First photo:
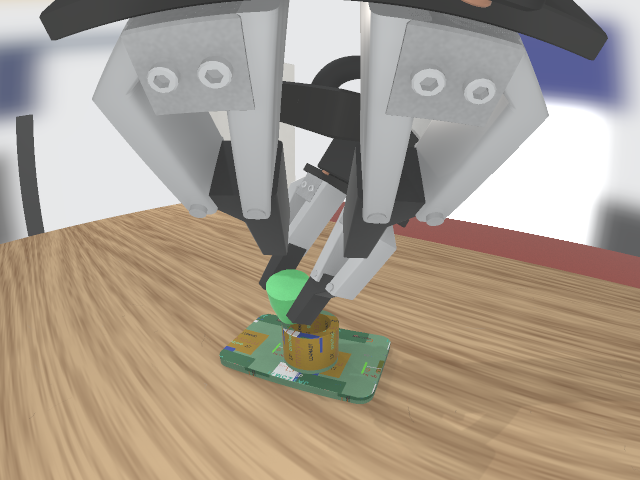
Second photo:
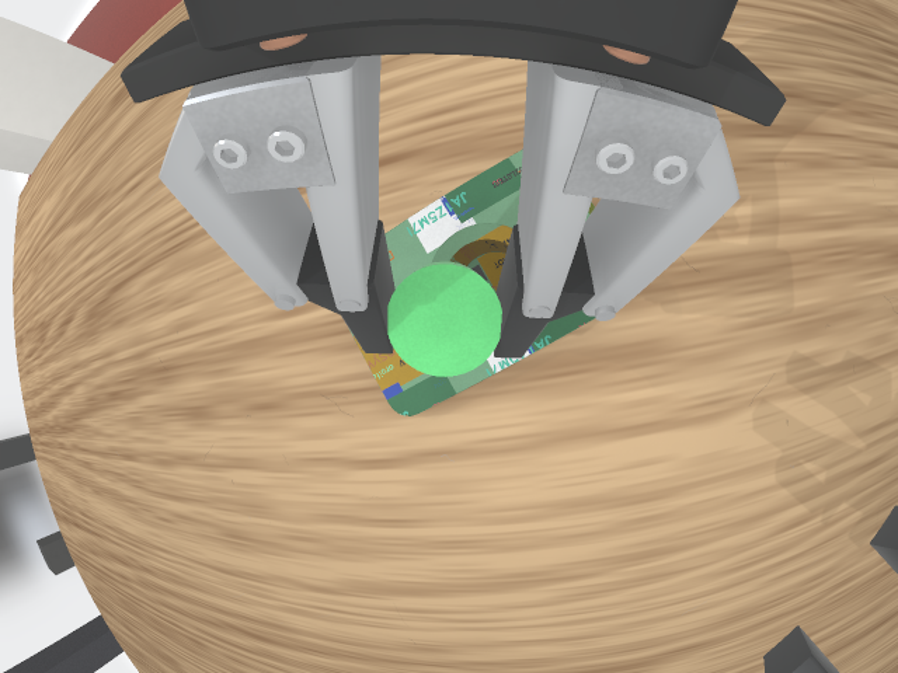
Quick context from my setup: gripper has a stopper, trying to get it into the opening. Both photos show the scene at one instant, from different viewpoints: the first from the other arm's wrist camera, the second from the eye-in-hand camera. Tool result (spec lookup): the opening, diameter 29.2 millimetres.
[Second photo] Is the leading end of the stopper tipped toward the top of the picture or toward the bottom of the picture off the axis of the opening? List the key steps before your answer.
Leading end at (445, 299)
20 mm back along its center line: (444, 314)
If it were straight, that would be at (428, 297)
The difference has a component of 16.9 px toward the bottom of the picture
At about 3.6 px/mm, that's 16.9 / 3.6 = 4.7 mm
Its tail end leans asin(4.7 / 20) = 14° that way, so its leading end points toward the top of the picture
=> up
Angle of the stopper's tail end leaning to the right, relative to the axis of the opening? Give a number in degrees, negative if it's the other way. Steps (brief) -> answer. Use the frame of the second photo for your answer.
Leading end at (445, 299)
20 mm back along its center line: (444, 314)
If it were straight, that would be at (428, 297)
The difference has a component of 15.7 px to the right
At about 3.48 px/mm, that's 15.7 / 3.48 = 4.5 mm
Its tail end leans asin(4.5 / 20) = 13° that way, so its leading end points to the left
=> +13
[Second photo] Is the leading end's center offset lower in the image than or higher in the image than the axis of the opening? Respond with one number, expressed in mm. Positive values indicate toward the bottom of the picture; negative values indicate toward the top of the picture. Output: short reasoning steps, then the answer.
Leading end at (445, 299), opening at (486, 282)
Gap along the axis ≈ 4.0 mm
Pushed straight in, it lands at (448, 300)
Its miss has a component of 17.7 px toward the bottom of the picture
Scale that way ≈ 2.97 px/mm
Offset = 17.7 / 2.97 = 6.0 mm
=> +6.0
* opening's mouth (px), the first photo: (310, 322)
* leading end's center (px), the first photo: (292, 312)
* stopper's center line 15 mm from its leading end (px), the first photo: (290, 298)
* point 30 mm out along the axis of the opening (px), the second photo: (470, 273)
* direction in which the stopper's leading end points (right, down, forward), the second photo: [0.00, -0.30, 0.95]
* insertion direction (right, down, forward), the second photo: [0.23, -0.06, 0.97]
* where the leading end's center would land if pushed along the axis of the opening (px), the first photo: (292, 317)
